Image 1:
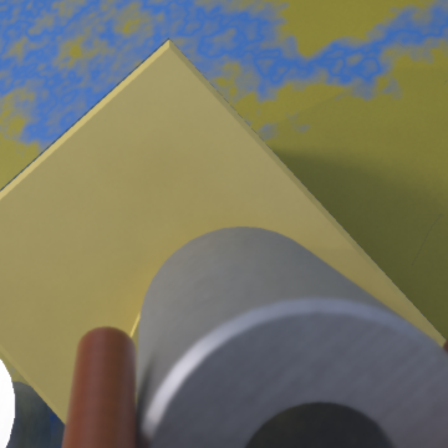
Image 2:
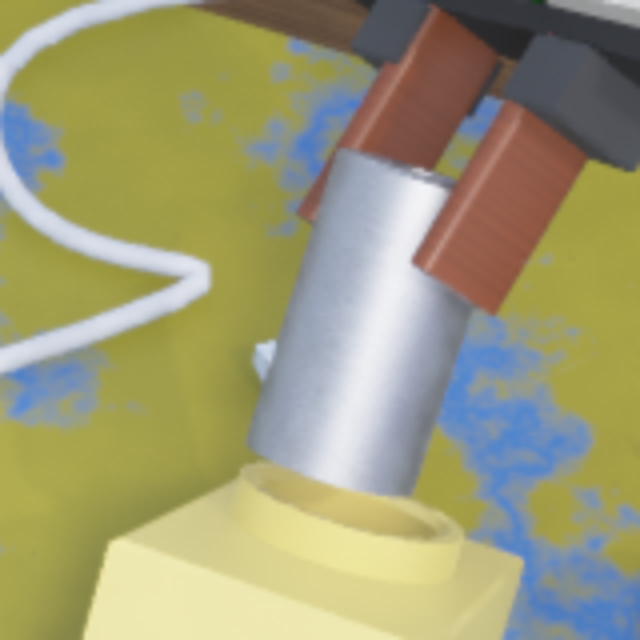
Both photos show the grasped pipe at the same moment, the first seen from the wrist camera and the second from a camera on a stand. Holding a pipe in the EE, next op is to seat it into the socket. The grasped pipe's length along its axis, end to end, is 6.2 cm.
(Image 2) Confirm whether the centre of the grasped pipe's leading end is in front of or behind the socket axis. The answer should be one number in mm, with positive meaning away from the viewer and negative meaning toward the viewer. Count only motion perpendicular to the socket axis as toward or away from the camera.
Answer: -9
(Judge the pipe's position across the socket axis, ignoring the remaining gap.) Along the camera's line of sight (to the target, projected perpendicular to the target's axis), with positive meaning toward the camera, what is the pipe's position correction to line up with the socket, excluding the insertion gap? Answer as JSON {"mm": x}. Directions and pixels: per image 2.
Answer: {"mm": -9}
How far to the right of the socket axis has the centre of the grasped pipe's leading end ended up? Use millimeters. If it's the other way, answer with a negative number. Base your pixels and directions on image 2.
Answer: -7
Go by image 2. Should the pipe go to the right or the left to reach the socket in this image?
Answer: The right
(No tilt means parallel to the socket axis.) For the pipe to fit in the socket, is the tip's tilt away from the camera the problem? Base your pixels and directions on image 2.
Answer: No
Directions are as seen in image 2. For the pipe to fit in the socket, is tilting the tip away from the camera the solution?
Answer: Yes
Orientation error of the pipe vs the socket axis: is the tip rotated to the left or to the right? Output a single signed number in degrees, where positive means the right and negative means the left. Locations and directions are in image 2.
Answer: -1
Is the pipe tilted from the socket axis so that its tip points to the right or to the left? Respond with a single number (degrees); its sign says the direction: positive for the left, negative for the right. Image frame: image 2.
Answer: 1
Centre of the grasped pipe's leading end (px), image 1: [242, 330]
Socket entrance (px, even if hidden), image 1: [257, 383]
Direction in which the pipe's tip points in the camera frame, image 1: [-0.02, 0.03, 1.00]
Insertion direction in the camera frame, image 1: [-0.01, 0.07, 1.00]
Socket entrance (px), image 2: [352, 502]
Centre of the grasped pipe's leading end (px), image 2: [328, 467]
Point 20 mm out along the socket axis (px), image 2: [379, 410]
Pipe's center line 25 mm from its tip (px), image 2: [366, 350]
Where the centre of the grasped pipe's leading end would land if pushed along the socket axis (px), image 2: [318, 502]
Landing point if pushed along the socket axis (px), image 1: [238, 322]
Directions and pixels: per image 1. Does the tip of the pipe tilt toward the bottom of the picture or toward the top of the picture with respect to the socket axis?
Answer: Up
